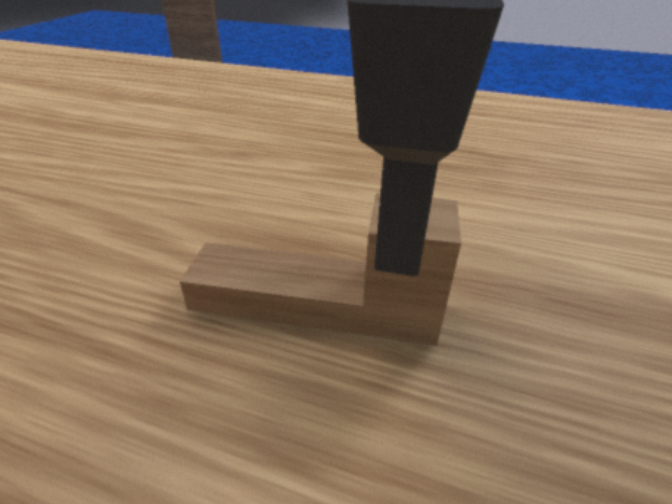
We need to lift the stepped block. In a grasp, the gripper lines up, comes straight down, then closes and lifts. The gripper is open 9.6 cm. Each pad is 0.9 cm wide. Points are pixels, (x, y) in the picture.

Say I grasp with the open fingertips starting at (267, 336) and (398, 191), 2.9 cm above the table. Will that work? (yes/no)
no
